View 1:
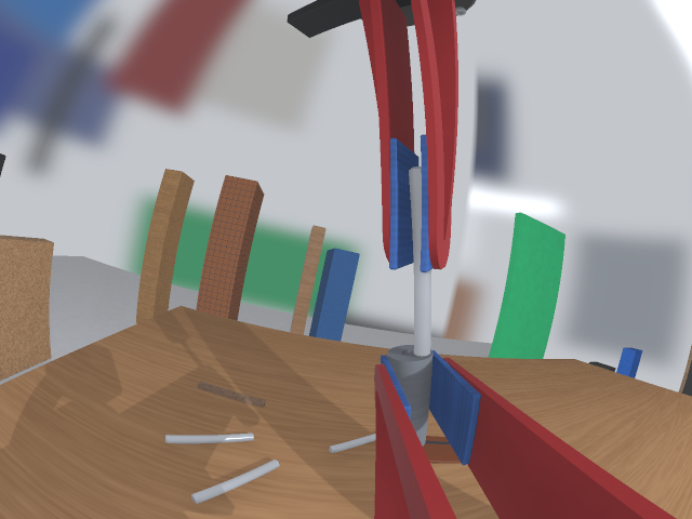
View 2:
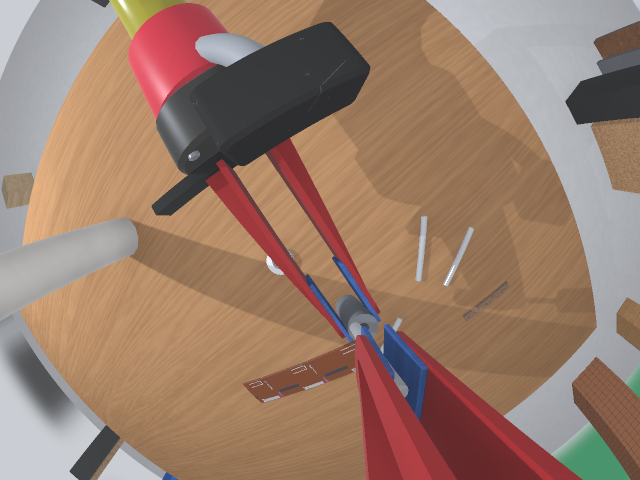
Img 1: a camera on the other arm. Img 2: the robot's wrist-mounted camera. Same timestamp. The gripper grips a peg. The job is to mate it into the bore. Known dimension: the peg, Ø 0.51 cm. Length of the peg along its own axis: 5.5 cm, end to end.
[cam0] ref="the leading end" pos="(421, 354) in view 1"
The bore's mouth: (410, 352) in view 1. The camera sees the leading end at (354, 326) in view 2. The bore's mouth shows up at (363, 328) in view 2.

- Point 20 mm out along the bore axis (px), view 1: (410, 290)
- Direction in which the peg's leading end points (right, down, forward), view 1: [0.05, 1.00, 0.06]
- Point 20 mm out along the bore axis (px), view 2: (376, 346)
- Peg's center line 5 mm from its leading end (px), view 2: (357, 330)
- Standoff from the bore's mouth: 0.2 mm
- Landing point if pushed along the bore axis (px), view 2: (354, 326)
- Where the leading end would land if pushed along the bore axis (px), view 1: (421, 355)
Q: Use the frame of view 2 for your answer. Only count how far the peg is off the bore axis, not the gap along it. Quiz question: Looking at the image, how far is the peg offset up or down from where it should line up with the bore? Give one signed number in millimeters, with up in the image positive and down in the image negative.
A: +1.1 mm
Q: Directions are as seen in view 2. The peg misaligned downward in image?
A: No
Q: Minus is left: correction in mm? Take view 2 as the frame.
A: 4.3 mm
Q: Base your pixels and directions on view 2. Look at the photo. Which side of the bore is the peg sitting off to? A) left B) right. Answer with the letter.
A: A
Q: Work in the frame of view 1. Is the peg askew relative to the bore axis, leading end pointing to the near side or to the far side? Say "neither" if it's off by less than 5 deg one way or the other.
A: neither
